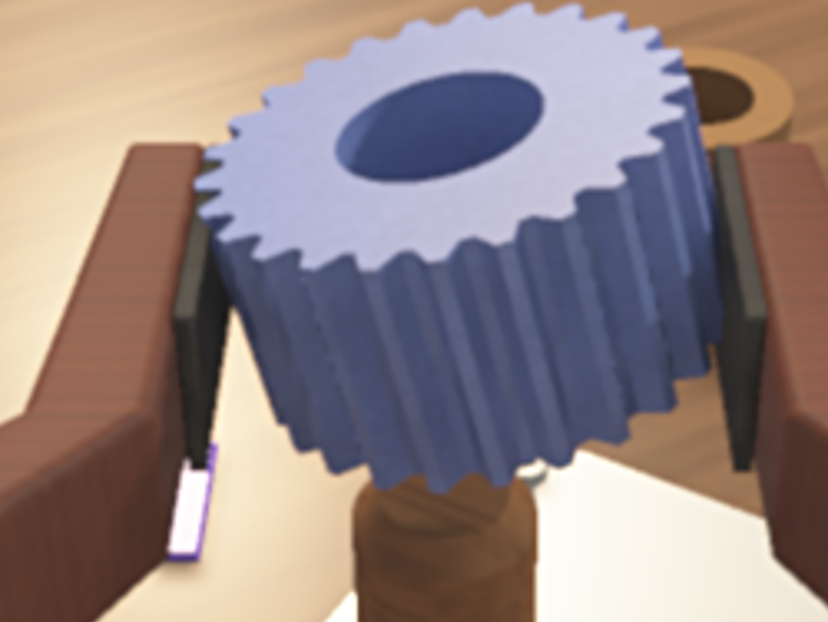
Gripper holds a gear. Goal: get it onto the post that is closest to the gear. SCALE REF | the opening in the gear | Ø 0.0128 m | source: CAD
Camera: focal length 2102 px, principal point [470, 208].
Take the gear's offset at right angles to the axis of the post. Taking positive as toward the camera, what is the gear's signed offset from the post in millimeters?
-2.8 mm

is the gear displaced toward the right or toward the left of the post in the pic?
toward the right

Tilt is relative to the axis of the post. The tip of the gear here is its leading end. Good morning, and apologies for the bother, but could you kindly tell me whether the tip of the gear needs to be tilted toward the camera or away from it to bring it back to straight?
Away

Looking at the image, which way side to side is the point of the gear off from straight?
Right

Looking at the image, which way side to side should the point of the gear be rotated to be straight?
Left

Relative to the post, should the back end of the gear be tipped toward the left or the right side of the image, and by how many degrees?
Toward the right side, 13.5 degrees
